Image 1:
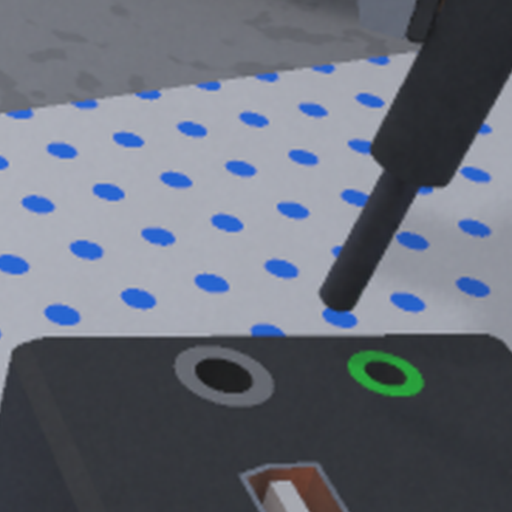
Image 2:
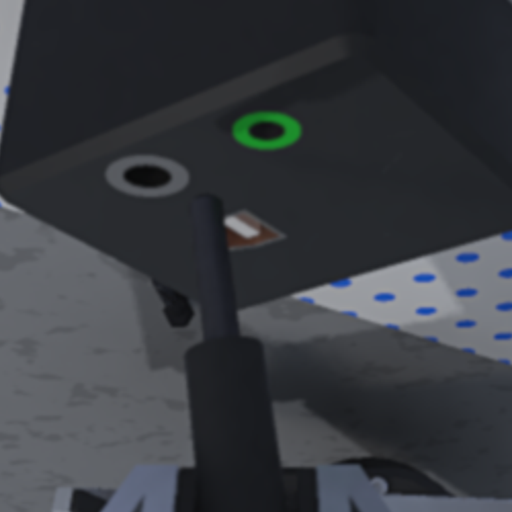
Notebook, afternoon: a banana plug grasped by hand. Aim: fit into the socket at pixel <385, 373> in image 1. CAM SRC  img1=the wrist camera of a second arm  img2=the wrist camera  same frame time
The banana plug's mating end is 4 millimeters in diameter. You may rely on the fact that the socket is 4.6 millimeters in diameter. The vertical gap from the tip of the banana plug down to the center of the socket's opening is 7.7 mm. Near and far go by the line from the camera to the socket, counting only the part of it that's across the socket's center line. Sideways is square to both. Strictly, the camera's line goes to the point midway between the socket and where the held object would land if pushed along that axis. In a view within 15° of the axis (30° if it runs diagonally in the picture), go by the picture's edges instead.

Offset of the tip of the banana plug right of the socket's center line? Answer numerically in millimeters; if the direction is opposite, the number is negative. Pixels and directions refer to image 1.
-7
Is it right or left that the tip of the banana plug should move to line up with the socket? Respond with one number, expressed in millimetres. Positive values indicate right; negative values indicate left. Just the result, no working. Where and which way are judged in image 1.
7
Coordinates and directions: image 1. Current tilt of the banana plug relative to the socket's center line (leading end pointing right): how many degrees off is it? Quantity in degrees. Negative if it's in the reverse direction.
-8
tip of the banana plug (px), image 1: (334, 303)
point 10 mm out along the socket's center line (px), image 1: (413, 296)
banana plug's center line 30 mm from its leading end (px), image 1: (466, 59)
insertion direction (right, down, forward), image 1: [-0.12, 0.83, 0.55]
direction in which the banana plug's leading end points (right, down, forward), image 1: [-0.26, 0.77, 0.58]
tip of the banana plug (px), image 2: (204, 200)
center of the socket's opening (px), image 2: (266, 130)
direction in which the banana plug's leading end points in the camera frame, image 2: [-0.15, -0.78, 0.61]
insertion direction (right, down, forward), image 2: [0.00, -0.79, 0.61]
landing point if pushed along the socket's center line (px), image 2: (207, 142)
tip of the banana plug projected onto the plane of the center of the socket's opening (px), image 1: (314, 362)
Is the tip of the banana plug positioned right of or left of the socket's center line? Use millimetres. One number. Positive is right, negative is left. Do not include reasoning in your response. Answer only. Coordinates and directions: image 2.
-7
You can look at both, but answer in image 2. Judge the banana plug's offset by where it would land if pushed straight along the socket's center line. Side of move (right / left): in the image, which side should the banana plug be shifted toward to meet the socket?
Right
